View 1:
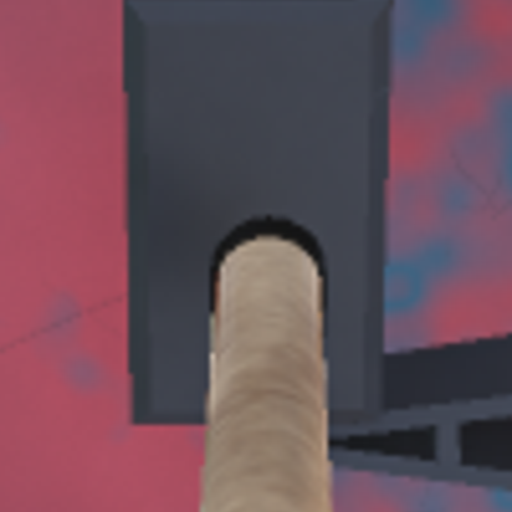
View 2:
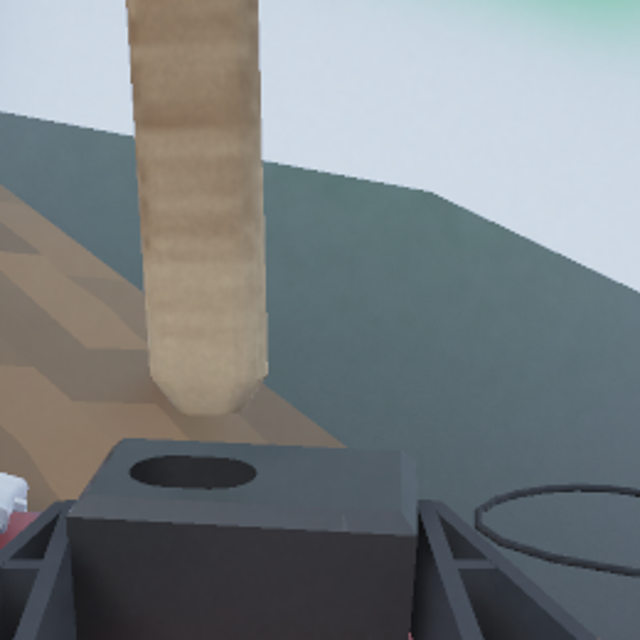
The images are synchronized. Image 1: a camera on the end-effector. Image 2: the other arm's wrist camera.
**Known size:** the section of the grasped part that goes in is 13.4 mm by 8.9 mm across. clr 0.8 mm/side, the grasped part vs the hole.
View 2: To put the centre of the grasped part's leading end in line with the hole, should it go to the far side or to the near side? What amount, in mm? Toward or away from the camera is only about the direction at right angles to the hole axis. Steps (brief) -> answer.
View 2: leading end at (210, 408), hole at (192, 471)
View 1: leading end at (266, 299), hole at (268, 299)
Let g be the gap along the axis, d the offset away from view 2's camera, and s the offset to the right in view 2
s ≈ 2.1 mm
In view 2 it looks 7.2 mm out along the axis: 0.94 g + 0.35 d = 7.2
In view 1 it looks -0.1 mm across the axis (right is positive): -1.0 d + 0.02 s = -0.1
Solving: g = 7.6 mm, d = 0.1 mm
Final answer: Near side, 0.1 mm
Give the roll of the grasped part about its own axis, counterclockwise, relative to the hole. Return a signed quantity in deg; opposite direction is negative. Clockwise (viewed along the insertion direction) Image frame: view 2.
-2
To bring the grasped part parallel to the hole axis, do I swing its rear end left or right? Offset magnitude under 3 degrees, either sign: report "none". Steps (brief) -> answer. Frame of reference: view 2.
Leading end at (210, 408)
30 mm back along its center line: (197, 126)
If it were straight, that would be at (208, 127)
The difference has a component of 10.5 px left
At about 9.67 px/mm, that's 10.5 / 9.67 = 1.1 mm
Its rear end leans asin(1.1 / 30) = 2° that way, so its leading end points right
Final answer: none
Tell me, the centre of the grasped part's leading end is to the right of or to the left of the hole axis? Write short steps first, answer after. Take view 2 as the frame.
Leading end at (210, 408), hole at (192, 471)
Gap along the axis ≈ 7.6 mm
Pushed straight in, it lands at (211, 471)
Its miss has a component of 18.3 px right
Scale that way ≈ 8.55 px/mm
Offset = 18.3 / 8.55 = 2.1 mm
Final answer: Right
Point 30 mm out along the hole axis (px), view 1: (287, 402)
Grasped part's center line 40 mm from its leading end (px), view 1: (265, 474)
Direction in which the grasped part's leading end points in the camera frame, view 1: [0.01, -0.49, 0.87]
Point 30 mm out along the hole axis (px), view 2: (188, 204)
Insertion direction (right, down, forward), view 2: [-0.01, 0.90, 0.44]
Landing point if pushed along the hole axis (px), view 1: (262, 276)
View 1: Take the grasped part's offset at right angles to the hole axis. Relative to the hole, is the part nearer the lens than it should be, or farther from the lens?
Nearer
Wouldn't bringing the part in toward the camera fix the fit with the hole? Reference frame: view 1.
No
